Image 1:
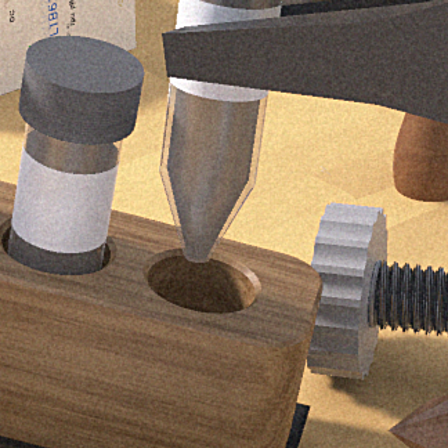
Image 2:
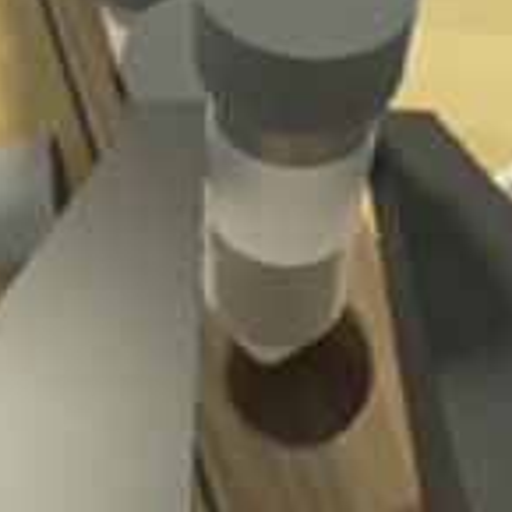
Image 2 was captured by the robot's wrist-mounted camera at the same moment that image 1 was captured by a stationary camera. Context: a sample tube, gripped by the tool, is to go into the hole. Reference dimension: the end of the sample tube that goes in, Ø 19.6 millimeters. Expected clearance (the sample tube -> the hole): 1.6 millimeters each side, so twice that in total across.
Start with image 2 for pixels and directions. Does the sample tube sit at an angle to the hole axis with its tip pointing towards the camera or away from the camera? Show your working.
Tip at [267, 346]
50 mm back along its center line: [290, 126]
If it were straight, that would be at [238, 173]
The difference has a component of 42.5 px away from the camera
At about 7.61 px/mm, that's 42.5 / 7.61 = 5.6 mm
Its tail end leans asin(5.6 / 50) = 6° that way, so its tip points towards the camera
Answer: towards
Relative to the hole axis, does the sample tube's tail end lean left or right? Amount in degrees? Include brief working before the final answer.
Tip at [267, 346]
50 mm back along its center line: [290, 126]
If it were straight, that would be at [238, 173]
The difference has a component of 58.9 px right
At about 8.66 px/mm, that's 58.9 / 8.66 = 6.8 mm
Its tail end leans asin(6.8 / 50) = 8° that way, so its tip points left
Answer: right, 8 degrees
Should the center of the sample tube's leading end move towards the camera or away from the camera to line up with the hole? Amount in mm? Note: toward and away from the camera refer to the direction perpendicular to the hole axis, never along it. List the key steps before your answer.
Image 2: tip at [267, 346], hole at [299, 364]
Image 1: tip at [196, 258], hole at [202, 280]
Let g be the gap along the axis, d the offset away from image 2's camera, and s the offset to the right in image 2
s ≈ -4.4 mm
In image 2 it looks 2.9 mm out along the axis: 0.35 g + 0.94 d + 0.03 s = 2.9
In image 1 it looks 4.1 mm out along the axis: 0.86 g + 0.18 d + 0.48 s = 4.1
Solving: g = 7.1 mm, d = 0.6 mm
Answer: towards, 0.6 mm
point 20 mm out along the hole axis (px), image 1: [219, 196]
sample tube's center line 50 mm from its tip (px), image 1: [228, 18]
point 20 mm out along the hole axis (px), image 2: [292, 309]
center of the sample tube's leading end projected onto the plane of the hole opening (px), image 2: [270, 365]
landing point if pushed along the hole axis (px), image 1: [190, 288]
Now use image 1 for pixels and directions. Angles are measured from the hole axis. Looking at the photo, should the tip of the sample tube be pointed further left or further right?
It should be pointed further left.
